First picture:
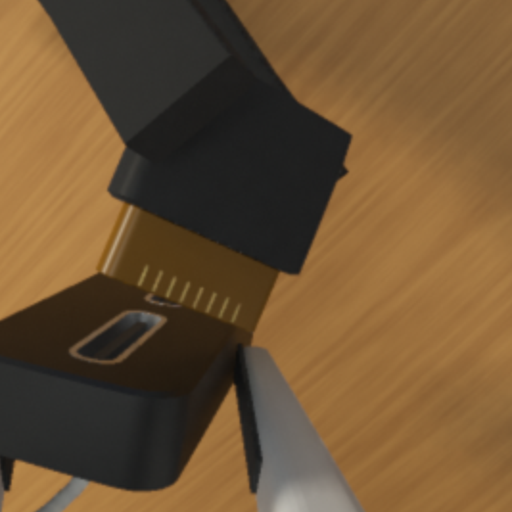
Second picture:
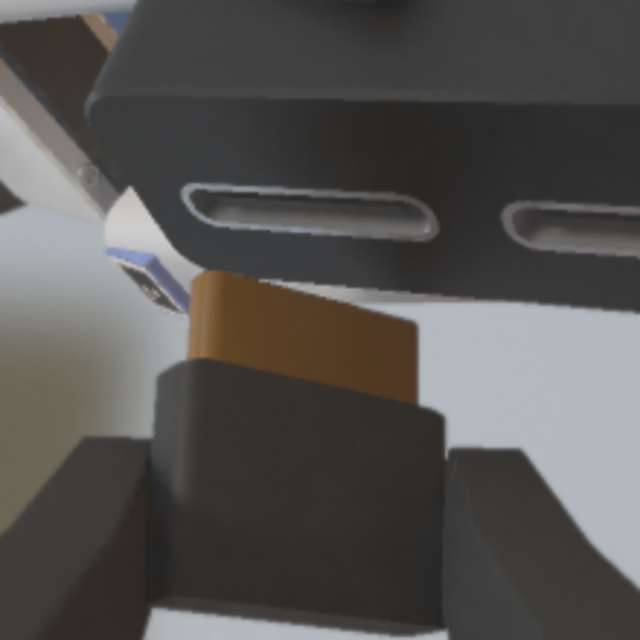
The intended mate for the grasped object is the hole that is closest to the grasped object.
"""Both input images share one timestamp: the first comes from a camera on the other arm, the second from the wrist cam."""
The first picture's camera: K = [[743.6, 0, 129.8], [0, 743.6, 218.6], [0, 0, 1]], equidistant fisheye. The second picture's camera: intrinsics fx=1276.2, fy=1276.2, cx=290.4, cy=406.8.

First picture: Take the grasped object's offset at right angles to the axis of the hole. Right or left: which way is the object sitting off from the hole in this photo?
right
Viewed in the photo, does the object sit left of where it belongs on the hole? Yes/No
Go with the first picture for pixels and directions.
No
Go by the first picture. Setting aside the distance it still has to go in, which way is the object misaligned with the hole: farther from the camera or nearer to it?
Nearer
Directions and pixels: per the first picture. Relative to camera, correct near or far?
Far
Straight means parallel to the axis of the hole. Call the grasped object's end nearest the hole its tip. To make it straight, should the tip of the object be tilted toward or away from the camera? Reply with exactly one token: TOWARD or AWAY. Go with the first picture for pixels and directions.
AWAY
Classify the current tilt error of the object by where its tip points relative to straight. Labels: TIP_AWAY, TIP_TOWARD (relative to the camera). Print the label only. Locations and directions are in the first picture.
TIP_TOWARD
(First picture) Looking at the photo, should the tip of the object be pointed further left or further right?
It should be pointed further right.
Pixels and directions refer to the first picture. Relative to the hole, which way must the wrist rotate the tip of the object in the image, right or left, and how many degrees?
Right, 15.2 degrees
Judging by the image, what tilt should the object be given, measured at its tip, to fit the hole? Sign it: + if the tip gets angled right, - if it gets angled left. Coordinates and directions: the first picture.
15.2°
